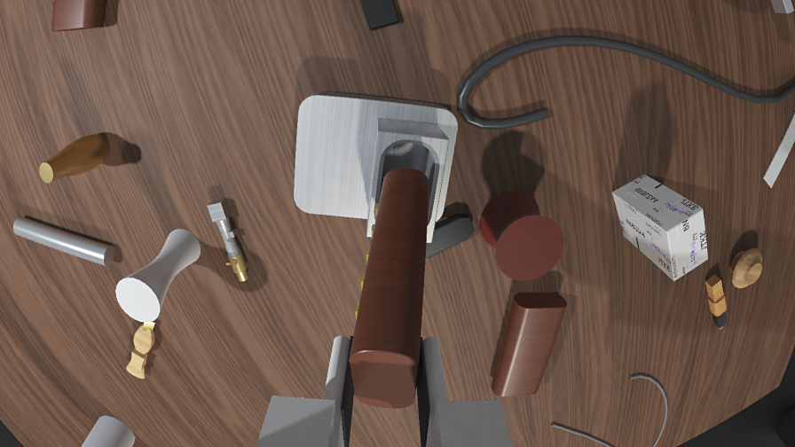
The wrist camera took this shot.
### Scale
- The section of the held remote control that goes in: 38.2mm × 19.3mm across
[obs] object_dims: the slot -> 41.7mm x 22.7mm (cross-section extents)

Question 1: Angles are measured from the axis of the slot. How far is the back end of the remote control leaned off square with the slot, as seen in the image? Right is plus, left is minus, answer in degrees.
-10°
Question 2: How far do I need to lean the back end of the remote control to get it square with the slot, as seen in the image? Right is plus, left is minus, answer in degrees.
10°
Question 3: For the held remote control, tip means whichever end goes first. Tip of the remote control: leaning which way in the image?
Right
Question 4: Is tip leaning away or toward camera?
toward
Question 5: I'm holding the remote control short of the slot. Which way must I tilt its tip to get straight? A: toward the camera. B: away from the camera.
B
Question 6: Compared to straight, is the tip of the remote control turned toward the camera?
Yes
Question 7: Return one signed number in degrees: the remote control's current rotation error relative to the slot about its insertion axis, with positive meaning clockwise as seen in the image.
-6
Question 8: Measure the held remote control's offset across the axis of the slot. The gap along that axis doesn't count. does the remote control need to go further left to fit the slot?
no
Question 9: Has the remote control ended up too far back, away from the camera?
Yes
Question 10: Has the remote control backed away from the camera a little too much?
Yes
